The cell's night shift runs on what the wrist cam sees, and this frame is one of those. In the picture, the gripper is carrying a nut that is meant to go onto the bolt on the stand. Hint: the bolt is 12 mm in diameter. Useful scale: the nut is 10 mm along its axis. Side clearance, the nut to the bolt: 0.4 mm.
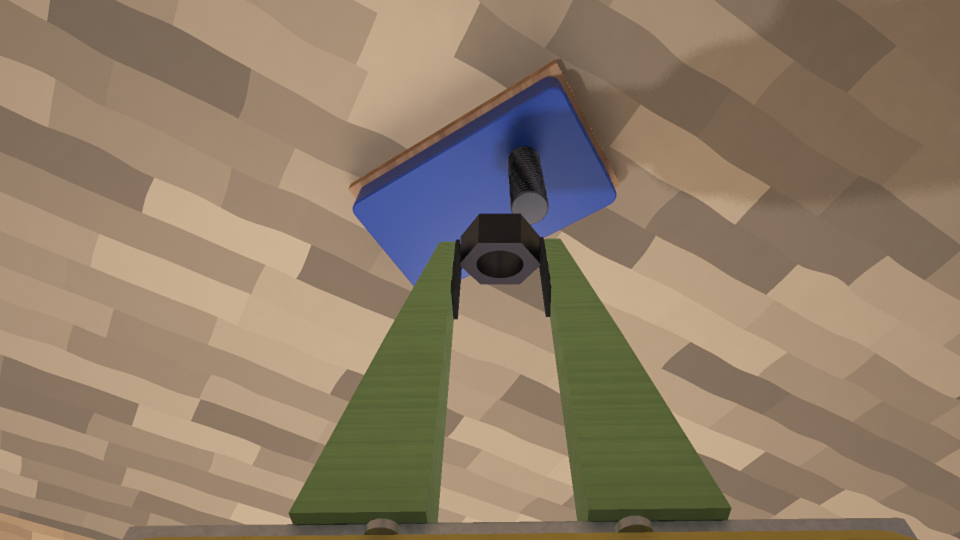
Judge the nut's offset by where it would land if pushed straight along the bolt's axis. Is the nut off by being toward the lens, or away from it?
Toward the lens, 1.8 mm.
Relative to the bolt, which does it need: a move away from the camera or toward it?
away
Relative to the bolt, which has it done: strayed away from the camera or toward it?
toward
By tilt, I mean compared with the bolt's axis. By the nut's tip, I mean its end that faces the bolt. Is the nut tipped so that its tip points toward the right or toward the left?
Its tip points toward the right.
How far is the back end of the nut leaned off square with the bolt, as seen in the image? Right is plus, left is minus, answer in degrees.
-3°
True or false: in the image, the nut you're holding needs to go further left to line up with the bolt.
False
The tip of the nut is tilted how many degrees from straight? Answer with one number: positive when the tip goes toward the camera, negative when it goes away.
+21°
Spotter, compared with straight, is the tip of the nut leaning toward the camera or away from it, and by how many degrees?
Toward the camera, 21°
